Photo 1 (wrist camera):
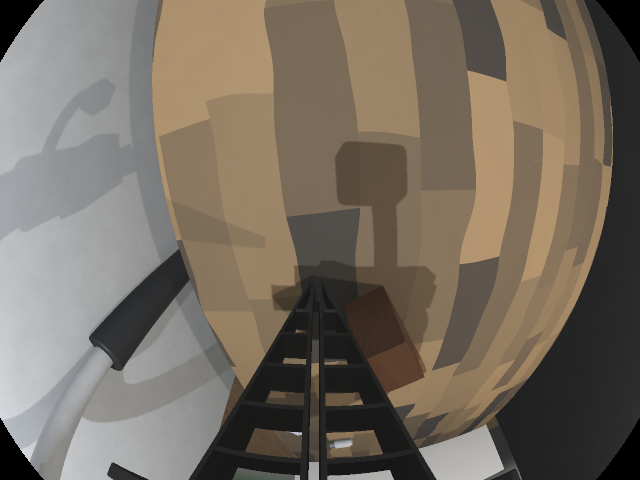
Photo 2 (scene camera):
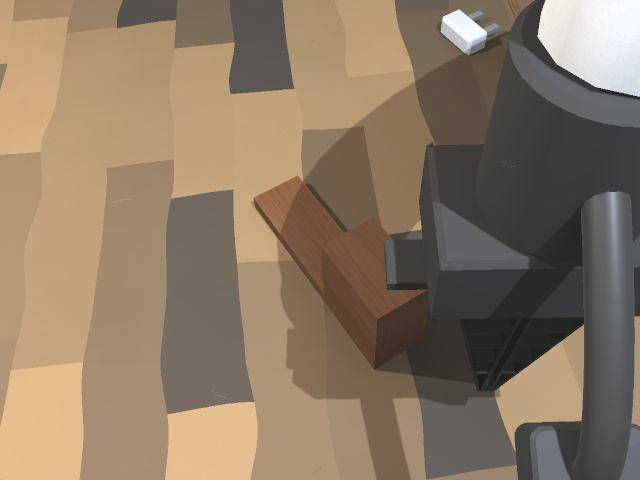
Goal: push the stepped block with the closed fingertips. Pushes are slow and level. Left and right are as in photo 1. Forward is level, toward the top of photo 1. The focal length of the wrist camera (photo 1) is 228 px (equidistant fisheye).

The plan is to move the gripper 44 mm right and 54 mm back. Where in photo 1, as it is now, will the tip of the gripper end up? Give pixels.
[373, 342]

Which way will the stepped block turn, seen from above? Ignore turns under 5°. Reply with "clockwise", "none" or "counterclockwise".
none

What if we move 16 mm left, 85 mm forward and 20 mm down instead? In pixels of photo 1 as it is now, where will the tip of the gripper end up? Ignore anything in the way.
[290, 144]

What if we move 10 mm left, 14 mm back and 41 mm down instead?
[305, 272]

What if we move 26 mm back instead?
[316, 318]
